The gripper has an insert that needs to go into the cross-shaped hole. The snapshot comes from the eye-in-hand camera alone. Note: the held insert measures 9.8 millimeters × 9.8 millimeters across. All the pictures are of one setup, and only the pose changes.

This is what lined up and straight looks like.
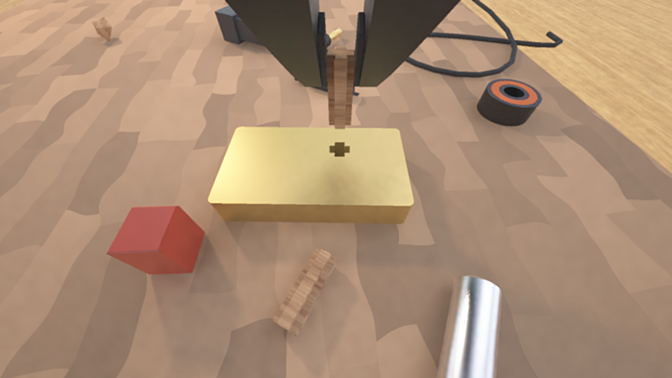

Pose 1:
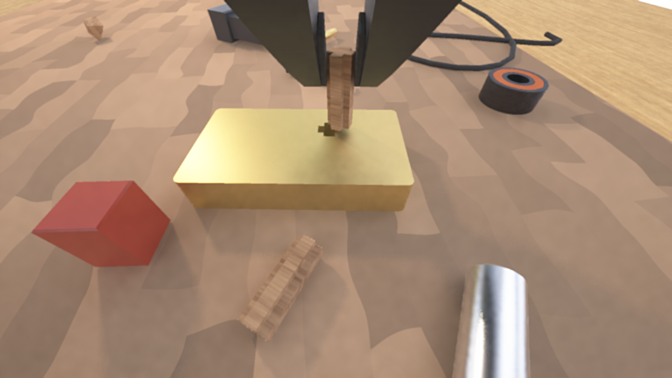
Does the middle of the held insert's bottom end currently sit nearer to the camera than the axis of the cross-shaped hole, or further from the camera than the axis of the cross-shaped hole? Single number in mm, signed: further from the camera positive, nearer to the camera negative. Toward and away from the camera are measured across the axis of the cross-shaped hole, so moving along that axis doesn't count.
0.5
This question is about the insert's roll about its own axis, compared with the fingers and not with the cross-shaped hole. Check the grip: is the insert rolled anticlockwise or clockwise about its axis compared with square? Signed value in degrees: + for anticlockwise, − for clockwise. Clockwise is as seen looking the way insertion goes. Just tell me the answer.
-22
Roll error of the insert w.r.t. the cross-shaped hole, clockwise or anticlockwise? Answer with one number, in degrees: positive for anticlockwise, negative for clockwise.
-22
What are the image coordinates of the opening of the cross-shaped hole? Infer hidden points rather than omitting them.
(329, 129)
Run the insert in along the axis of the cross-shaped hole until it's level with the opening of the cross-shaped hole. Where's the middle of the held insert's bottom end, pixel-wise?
(339, 128)

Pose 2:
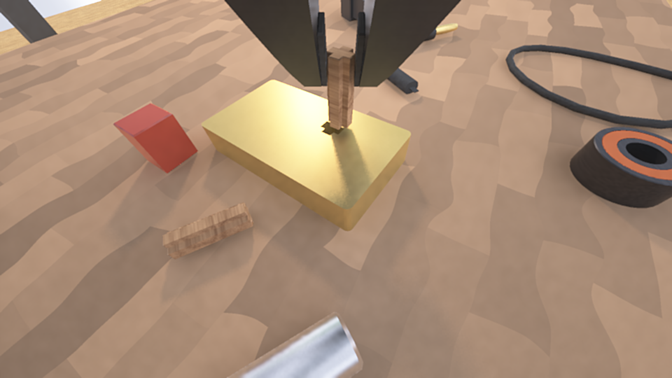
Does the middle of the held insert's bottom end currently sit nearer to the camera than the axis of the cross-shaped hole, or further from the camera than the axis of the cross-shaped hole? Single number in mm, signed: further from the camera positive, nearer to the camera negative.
-0.3
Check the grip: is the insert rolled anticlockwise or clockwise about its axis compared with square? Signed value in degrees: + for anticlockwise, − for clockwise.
-31
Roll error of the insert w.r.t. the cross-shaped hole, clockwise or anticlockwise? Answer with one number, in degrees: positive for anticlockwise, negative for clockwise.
4
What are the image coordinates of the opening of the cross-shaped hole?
(332, 127)
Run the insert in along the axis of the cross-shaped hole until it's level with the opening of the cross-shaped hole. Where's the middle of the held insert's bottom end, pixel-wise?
(340, 127)

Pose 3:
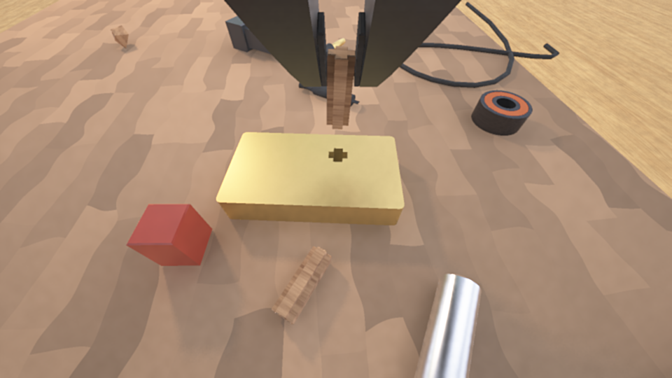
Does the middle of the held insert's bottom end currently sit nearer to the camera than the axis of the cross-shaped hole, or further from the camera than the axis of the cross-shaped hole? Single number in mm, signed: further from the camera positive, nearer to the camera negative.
-4.7
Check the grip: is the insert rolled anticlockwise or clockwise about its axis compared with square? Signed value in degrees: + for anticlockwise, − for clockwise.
0
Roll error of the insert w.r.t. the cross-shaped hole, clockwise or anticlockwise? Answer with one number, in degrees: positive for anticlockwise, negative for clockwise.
2
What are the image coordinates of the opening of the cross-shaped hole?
(338, 154)
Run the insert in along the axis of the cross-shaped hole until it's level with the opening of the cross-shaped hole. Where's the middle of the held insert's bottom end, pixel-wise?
(337, 161)

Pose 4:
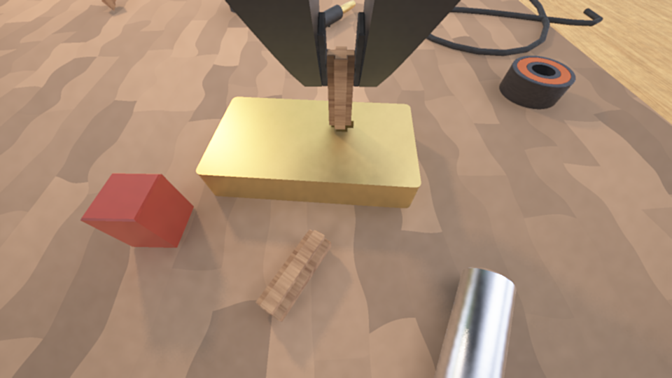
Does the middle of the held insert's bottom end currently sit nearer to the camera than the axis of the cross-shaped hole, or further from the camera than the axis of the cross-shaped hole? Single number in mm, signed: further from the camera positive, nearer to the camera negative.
-1.3
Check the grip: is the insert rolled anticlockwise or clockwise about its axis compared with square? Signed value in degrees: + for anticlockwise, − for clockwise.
0
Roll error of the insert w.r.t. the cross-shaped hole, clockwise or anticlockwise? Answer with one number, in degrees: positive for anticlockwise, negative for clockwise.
4
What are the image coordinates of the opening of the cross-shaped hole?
(342, 123)
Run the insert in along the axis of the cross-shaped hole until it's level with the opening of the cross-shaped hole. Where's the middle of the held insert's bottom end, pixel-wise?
(339, 125)

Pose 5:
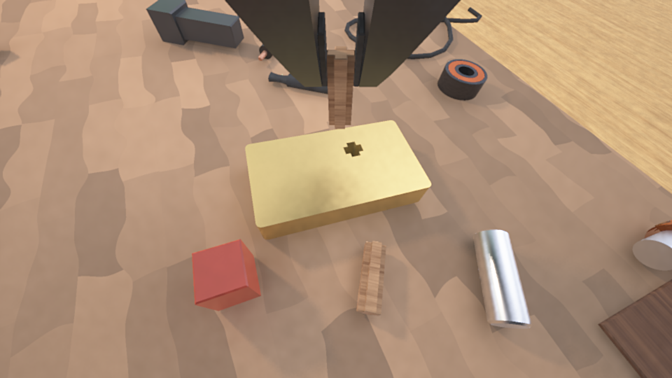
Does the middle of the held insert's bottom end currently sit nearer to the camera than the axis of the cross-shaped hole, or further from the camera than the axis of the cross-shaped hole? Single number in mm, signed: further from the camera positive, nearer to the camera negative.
-7.6
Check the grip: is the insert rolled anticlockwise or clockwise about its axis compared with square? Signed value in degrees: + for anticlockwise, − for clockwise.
0
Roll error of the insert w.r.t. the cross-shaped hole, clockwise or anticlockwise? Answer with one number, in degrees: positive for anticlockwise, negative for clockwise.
-18
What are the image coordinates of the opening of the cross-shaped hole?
(353, 149)
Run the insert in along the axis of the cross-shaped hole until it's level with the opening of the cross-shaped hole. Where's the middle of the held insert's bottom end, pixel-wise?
(336, 157)

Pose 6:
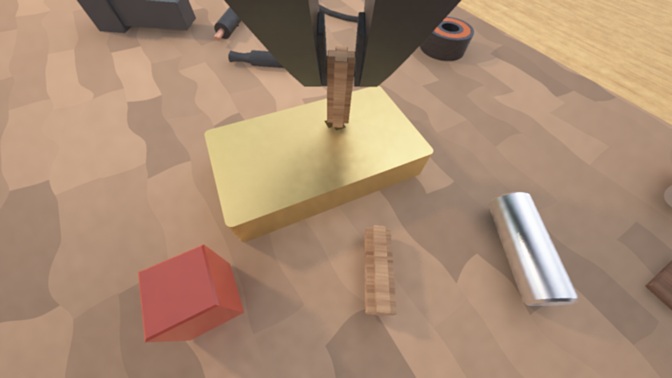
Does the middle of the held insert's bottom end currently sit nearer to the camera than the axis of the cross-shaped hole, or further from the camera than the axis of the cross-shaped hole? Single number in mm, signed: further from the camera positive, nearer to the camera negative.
-1.2
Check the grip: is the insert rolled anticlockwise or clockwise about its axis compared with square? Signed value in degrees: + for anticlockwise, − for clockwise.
-1
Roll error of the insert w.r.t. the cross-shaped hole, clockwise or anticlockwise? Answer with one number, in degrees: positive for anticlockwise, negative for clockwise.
-26
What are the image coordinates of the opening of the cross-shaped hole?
(336, 121)
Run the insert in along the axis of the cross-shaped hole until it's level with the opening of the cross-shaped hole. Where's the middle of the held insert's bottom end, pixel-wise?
(337, 123)

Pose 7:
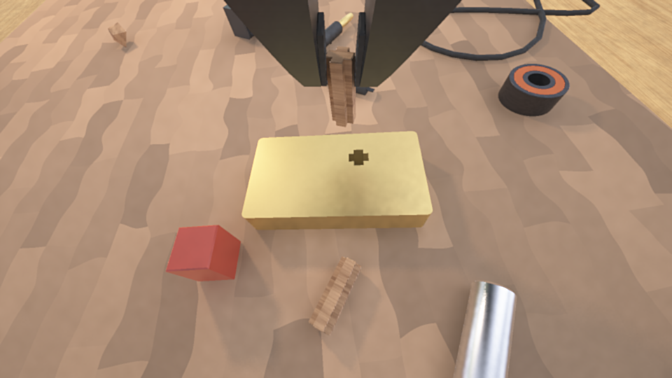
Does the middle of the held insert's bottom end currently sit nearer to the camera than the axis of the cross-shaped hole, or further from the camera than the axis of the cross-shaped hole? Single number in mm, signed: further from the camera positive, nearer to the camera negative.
4.8
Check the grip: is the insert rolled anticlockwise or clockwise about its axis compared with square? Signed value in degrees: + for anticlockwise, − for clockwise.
-16
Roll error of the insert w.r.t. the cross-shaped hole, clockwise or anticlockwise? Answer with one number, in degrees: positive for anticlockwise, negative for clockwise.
-16
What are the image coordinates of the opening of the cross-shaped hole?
(358, 157)
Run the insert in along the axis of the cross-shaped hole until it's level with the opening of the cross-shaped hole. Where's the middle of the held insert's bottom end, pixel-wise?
(346, 150)
